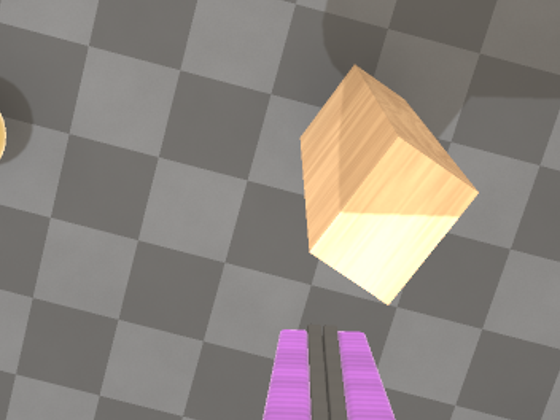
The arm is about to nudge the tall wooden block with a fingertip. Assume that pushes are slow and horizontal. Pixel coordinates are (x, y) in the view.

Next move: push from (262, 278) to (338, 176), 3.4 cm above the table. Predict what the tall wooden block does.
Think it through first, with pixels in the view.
In the view, it goes mostly up.
The center of mass is at (367, 158). Projected to the push's height, it's at (362, 145).
The push's line passes through the center of mass.
Pushing up, through the center of mass, slides it with almost no turn.
Answer: It slides along with almost no turn.
